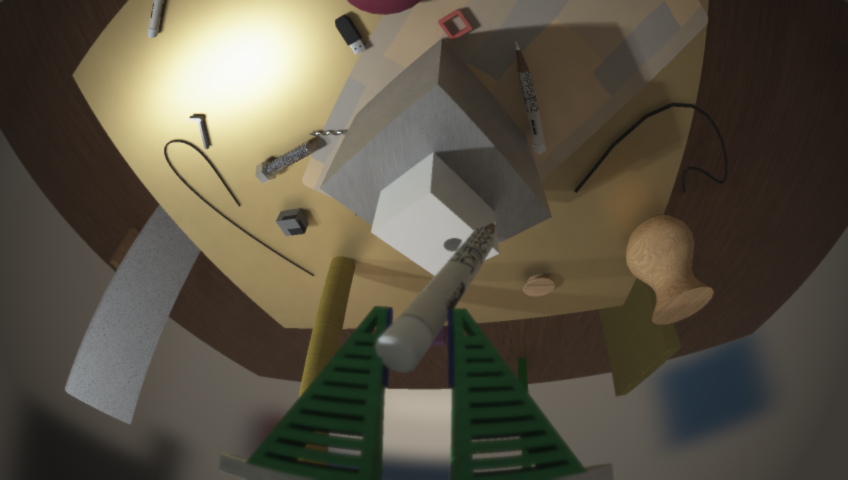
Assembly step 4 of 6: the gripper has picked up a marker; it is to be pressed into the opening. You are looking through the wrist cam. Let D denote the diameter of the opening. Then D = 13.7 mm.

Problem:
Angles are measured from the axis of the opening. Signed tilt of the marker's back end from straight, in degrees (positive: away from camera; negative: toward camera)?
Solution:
-29°

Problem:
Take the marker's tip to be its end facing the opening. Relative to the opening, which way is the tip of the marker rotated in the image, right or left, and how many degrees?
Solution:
Right, 17 degrees

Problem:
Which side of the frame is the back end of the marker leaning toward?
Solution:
Left

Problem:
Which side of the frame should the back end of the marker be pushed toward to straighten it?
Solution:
Right

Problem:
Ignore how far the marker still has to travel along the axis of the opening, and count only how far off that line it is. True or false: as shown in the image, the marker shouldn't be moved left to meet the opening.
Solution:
False

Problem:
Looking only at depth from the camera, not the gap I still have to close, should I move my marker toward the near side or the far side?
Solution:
Toward the far side.

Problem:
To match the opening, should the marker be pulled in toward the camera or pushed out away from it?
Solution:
Pushed out
